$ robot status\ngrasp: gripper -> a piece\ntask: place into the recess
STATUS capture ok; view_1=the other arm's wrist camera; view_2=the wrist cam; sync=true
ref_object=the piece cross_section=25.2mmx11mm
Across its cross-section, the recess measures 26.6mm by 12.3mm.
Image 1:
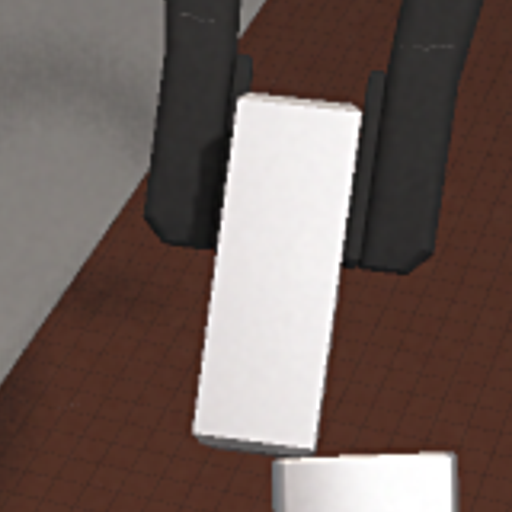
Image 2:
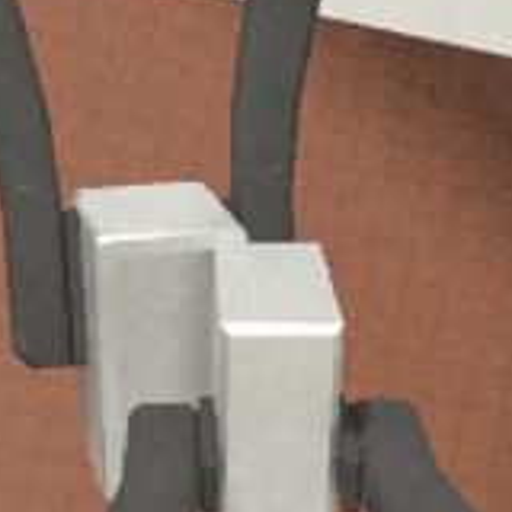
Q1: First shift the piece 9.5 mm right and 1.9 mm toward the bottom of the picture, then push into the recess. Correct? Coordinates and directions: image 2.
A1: No. That move goes the wrong way. Tilt the piece's rear end 10 degrees right, pivoting on its leading end. Shift the piece 9.5 mm left and 1.9 mm toward the bottom of the picture. Then slide it straight in.

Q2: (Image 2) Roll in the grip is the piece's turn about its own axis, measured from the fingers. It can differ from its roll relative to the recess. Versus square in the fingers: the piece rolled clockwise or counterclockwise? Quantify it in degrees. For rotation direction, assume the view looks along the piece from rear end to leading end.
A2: 2 degrees clockwise
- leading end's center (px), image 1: (257, 452)
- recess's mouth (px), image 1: (356, 458)
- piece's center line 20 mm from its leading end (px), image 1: (286, 245)
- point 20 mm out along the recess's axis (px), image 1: (350, 251)
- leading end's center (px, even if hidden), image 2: (262, 353)
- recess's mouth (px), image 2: (174, 370)
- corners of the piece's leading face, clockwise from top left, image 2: (221, 248), (310, 248), (301, 455), (217, 454)
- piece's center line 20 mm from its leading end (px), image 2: (271, 415)
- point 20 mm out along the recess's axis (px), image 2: (208, 432)
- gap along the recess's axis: 0.9 mm
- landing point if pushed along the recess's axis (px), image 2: (260, 351)
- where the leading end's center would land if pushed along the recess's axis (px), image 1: (257, 462)
